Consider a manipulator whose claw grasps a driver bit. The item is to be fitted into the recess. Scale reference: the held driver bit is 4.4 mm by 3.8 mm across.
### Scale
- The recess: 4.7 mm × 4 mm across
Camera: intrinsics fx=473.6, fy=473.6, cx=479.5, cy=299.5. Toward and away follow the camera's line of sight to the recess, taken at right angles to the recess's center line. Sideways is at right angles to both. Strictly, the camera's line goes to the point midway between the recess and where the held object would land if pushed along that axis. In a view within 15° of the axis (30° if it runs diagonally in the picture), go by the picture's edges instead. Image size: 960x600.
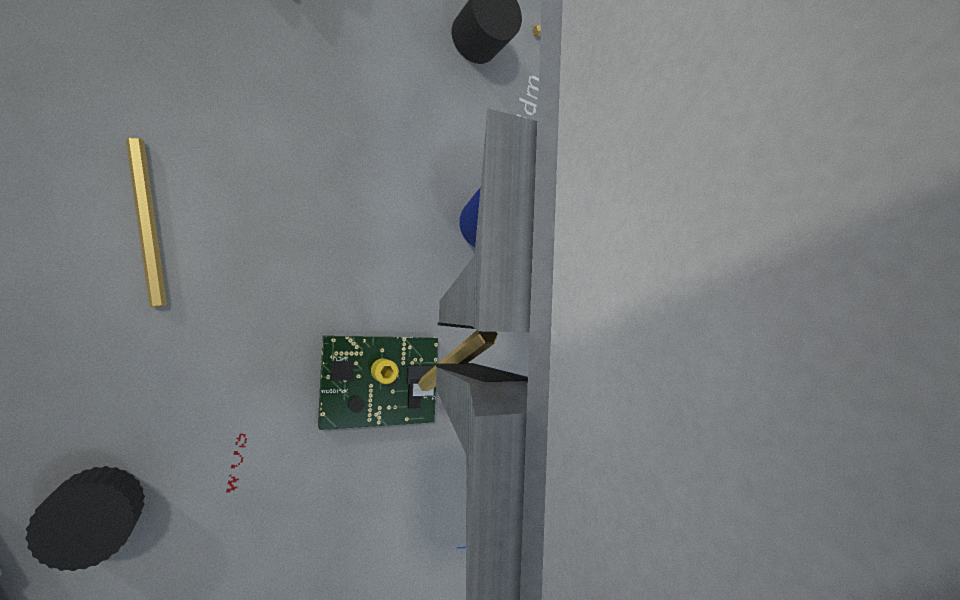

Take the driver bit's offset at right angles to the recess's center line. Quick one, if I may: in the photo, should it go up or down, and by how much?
Down, 1.4 mm

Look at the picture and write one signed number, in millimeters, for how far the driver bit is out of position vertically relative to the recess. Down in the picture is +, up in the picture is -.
-1.4 mm

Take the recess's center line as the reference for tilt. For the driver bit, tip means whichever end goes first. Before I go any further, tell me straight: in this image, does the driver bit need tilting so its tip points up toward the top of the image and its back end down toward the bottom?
Yes

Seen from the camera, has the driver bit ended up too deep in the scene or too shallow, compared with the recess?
Too deep

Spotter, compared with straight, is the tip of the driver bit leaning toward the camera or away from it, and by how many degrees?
Away from the camera, 12.6°
